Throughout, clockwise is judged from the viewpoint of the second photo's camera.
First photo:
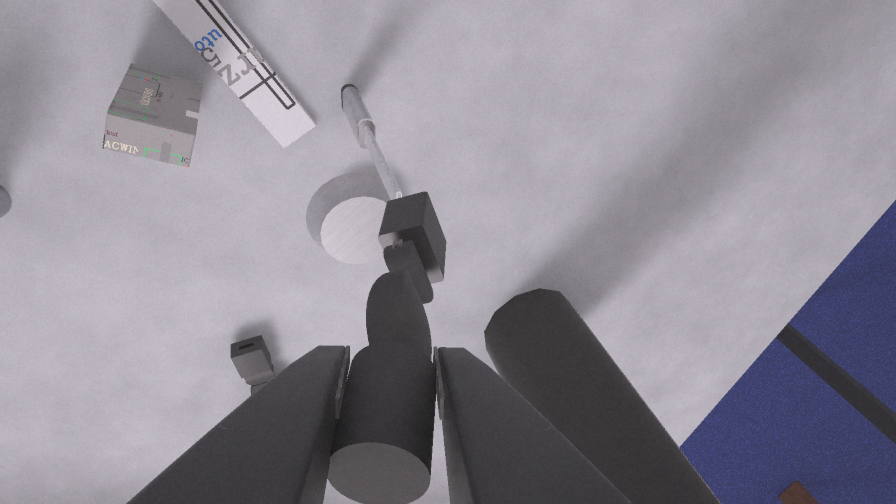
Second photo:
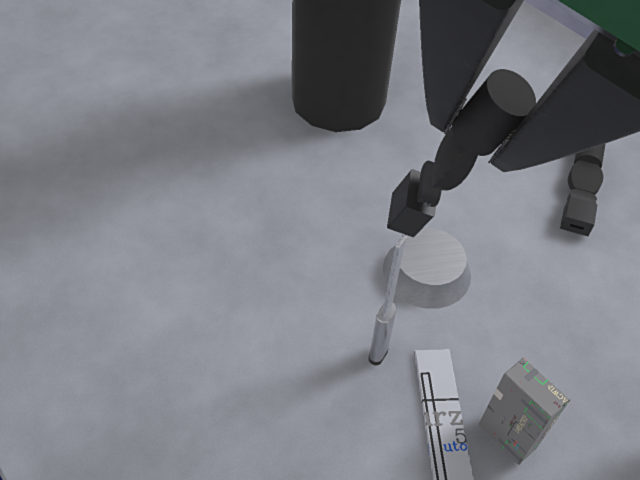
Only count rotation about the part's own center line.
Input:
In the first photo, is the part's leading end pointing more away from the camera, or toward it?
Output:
away
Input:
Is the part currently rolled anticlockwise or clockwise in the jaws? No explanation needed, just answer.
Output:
anticlockwise
